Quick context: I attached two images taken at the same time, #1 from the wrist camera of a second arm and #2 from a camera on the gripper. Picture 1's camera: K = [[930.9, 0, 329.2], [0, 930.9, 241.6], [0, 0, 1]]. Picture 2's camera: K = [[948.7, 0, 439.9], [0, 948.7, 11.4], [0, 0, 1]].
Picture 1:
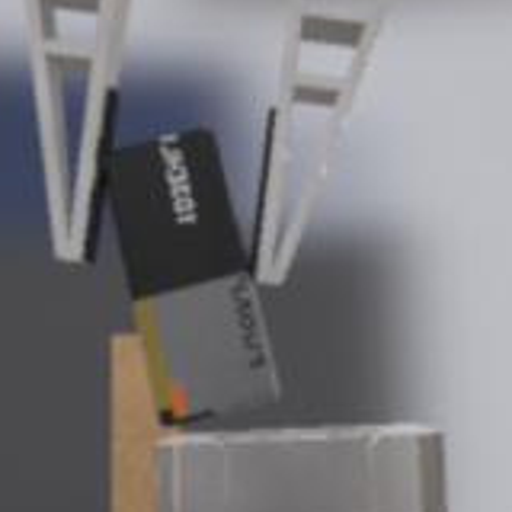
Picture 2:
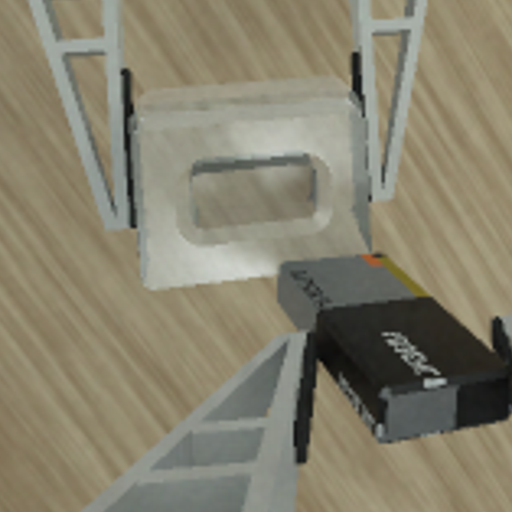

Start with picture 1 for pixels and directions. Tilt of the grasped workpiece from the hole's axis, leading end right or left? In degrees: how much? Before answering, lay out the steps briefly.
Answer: Leading end at x=221, y=413
30 mm back along its center line: x=175, y=214
If it were straight, that would be at x=216, y=206
The difference has a component of 42.2 px left
At about 6.83 px/mm, that's 42.2 / 6.83 = 6.2 mm
Its tail end leans asin(6.2 / 30) = 12° that way, so its leading end points right
Answer: right, 12°

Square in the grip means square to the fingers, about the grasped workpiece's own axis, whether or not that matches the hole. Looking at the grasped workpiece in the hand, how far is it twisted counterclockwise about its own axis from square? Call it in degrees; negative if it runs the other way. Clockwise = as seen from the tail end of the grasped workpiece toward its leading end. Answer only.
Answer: -7

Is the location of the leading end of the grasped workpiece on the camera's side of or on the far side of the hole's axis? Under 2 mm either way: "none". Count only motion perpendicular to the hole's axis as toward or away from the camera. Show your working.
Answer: Picture 1: leading end at x=221, y=413, hole at x=297, y=433
Picture 2: leading end at x=331, y=276, hole at x=255, y=199
Let g be the gap along the axis, d the offset away from picture 1's camera, and s the offset to the right in picture 1
s ≈ -10.2 mm
In picture 1 it looks 3.3 mm out along the axis: 1.0 g + 0.05 d = 3.3
In picture 2 it looks 13.5 mm out along the axis: 0.27 g + 0.96 d - 0.08 s = 13.5
Solving: g = 2.7 mm, d = 12.5 mm
Answer: far side

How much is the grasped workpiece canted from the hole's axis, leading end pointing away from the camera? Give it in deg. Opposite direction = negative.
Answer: -3

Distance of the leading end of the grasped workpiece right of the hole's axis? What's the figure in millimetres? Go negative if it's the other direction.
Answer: -10.2

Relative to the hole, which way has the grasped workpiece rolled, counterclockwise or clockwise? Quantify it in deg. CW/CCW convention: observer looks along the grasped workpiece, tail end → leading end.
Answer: clockwise, 6°

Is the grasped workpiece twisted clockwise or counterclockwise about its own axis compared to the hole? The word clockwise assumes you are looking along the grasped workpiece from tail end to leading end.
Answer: clockwise

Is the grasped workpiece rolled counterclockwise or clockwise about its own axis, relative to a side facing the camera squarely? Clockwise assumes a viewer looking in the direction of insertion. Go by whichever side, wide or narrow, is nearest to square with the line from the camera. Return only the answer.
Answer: clockwise

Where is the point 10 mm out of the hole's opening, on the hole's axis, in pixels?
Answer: x=295, y=355

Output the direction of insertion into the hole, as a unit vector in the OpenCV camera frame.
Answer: [0.04, 0.99, -0.15]

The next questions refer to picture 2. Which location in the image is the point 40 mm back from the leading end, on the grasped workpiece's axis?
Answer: x=446, y=403

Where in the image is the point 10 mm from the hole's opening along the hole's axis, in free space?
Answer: x=258, y=218

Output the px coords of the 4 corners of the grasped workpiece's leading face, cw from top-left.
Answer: x=282, y=265, x=380, y=255, x=378, y=287, x=280, y=298

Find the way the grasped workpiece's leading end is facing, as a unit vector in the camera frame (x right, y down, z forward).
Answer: [-0.43, -0.11, 0.90]

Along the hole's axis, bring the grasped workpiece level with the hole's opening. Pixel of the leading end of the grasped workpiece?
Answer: x=329, y=270

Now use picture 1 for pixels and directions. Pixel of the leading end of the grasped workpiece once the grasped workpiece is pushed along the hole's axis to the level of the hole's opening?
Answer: x=222, y=432
